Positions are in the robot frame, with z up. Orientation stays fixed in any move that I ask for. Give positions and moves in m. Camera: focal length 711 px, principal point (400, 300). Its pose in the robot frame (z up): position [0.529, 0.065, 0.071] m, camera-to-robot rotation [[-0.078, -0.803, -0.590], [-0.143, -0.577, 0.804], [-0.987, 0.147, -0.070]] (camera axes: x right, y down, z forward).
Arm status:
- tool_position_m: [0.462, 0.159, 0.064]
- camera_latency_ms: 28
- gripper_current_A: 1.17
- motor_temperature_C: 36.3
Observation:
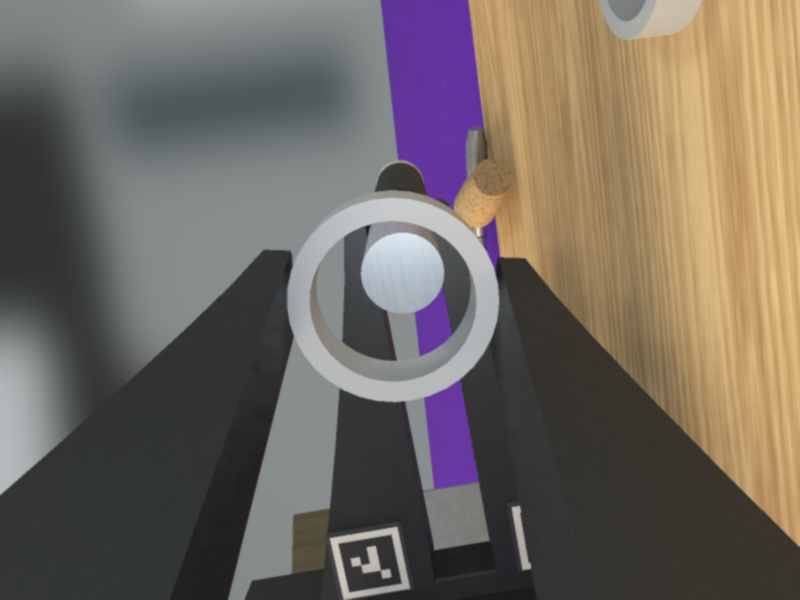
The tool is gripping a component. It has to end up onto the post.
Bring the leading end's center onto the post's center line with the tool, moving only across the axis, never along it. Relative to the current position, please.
[0.002, 0.001, -0.002]
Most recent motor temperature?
36.3 C
